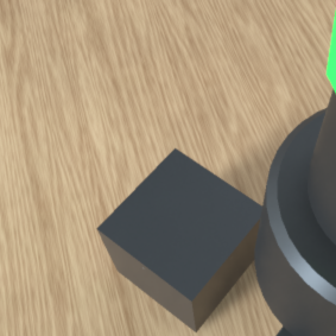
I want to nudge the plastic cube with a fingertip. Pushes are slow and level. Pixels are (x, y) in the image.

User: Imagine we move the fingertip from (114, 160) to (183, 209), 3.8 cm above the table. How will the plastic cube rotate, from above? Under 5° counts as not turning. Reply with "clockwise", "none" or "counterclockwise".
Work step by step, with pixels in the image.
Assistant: In the image, it goes mostly right.
The center of mass is at (185, 243). Projected to the push's height, it's at (184, 229).
The push's line passes above the center of mass.
Pushing right, above the center of mass, turns it clockwise.
Answer: clockwise
